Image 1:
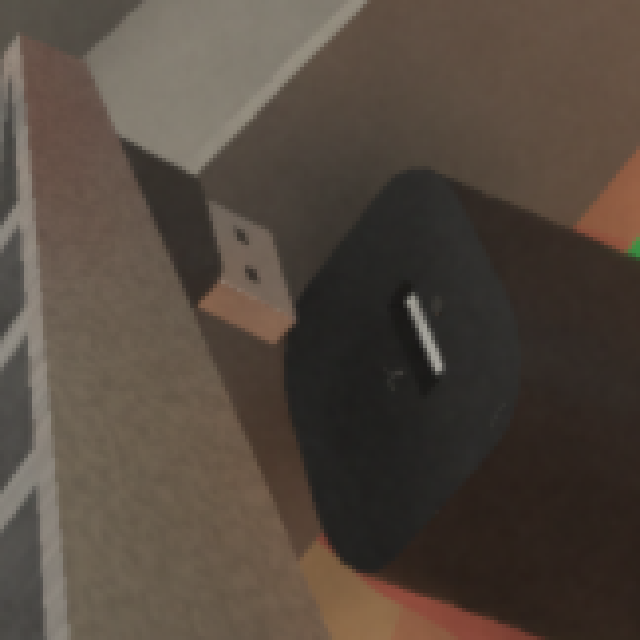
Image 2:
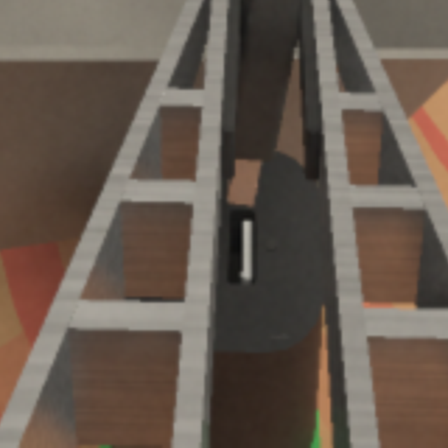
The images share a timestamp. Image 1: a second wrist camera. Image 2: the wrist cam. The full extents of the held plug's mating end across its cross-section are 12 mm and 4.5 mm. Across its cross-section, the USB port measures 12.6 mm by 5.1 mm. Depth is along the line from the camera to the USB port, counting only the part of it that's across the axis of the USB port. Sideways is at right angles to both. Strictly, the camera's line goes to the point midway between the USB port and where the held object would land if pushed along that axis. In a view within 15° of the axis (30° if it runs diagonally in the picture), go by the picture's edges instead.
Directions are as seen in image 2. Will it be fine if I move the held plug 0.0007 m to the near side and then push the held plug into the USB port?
No. That move goes the wrong way. Tilt the held plug's tail end 6 degrees left, pivoting on its tip. Shift the held plug 0.0007 m to the far side. Then push it straight in.
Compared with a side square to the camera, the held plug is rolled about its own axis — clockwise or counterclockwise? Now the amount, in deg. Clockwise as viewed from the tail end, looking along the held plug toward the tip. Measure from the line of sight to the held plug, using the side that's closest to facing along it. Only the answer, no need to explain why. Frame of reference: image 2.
Counterclockwise, 8 degrees
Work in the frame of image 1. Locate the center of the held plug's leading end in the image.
x=272, y=286
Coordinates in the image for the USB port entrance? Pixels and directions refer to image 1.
x=414, y=335
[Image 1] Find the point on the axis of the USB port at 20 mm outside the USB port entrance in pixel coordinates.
x=276, y=280
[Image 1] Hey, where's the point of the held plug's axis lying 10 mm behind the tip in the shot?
x=205, y=252
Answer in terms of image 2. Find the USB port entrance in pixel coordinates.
x=242, y=245
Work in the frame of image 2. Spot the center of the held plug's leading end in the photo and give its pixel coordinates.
x=241, y=169
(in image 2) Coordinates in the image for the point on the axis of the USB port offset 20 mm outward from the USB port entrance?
x=243, y=167
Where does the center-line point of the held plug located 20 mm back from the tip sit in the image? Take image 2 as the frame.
x=256, y=86
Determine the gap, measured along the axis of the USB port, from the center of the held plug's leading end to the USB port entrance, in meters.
0.0205 m
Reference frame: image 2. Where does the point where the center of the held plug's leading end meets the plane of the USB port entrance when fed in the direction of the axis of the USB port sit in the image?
x=240, y=249
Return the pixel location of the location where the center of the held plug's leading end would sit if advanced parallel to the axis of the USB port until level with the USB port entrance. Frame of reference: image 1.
x=415, y=342
